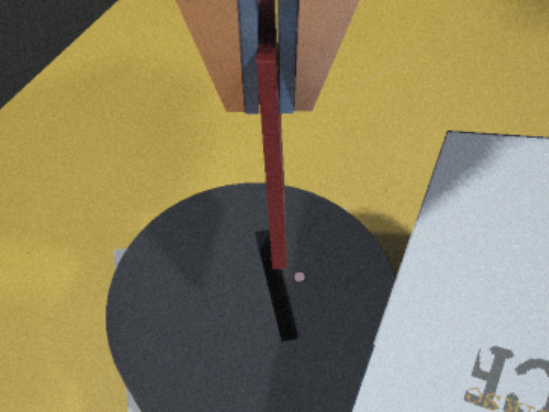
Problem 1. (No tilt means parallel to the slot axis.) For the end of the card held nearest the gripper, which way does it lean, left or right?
left
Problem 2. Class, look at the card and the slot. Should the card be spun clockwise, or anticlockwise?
anticlockwise
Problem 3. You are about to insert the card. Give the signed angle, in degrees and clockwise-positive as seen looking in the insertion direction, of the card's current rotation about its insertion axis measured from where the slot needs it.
+11.9°
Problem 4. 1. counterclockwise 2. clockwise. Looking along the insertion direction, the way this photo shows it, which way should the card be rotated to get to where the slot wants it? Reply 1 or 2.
1
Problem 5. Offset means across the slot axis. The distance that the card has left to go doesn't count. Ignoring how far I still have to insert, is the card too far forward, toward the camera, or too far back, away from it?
It's too far forward.
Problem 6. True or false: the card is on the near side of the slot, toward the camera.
True
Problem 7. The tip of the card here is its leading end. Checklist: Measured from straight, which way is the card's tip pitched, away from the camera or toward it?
The tip is pitched 15.9° toward the camera.
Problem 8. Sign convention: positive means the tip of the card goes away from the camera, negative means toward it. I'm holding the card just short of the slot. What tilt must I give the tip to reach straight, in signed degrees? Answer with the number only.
15.9
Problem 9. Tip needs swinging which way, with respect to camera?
Away from the camera.
